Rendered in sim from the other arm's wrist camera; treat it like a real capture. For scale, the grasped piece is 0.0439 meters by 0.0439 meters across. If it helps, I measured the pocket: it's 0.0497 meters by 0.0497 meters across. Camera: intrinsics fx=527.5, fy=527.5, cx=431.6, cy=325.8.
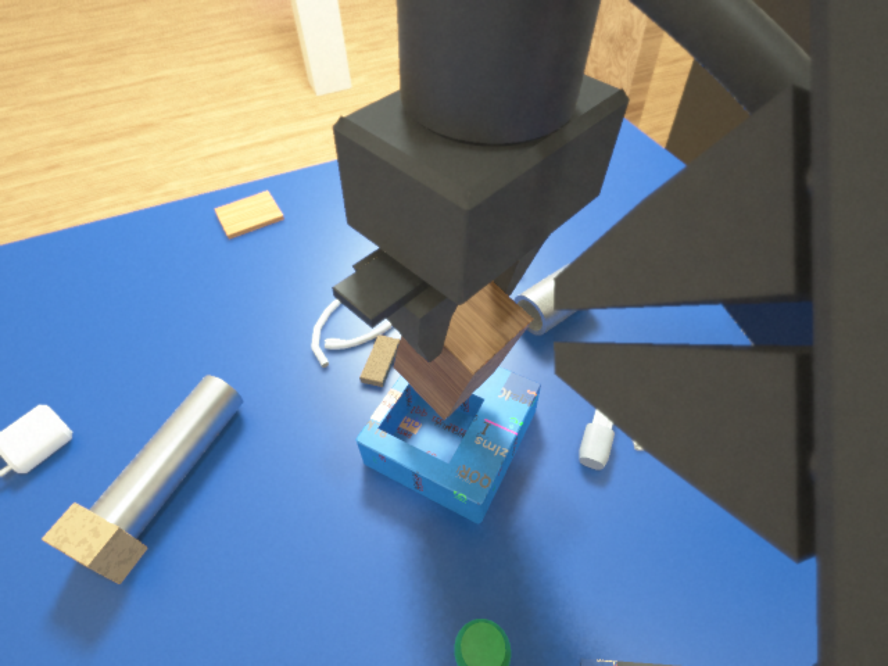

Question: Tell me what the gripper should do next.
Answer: Swing the grasped piece's back end 10.6° left and 15.0° away from the camera, pivoting on its tip. Twist it 15.4° counterclockwise, as seen from its back end. Move the grasped piece 9.0 mm left and 15.1 mm towards the camera. Then push it straight in.
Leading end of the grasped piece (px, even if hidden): (443, 370)
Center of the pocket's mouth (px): (432, 413)
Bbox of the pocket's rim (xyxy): [377, 369, 485, 463]
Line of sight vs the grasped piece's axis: 23.1°
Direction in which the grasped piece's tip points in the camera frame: [-0.15, 0.43, 0.89]
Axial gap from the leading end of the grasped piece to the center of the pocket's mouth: 23.9 mm
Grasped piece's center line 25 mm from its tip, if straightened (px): (442, 345)
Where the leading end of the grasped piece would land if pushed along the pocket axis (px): (445, 392)
